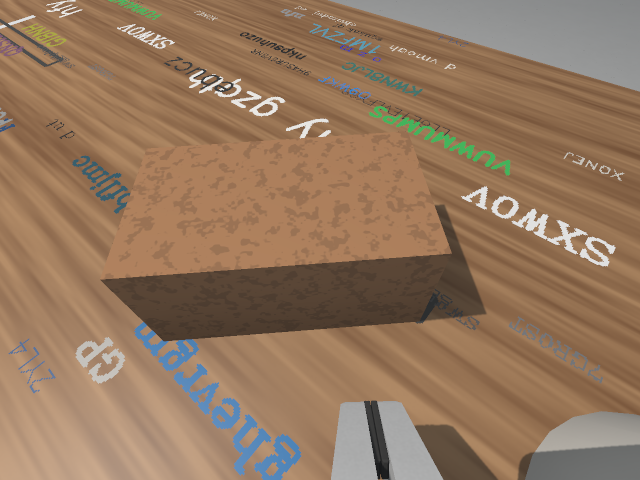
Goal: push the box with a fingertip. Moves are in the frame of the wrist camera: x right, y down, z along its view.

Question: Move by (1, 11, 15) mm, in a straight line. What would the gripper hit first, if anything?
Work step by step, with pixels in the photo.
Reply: Path of the gripper's tip: (370, 408) to (364, 422)
Height above the table: 41 mm to 22 mm
Nothing is in the way.
Answer: Nothing
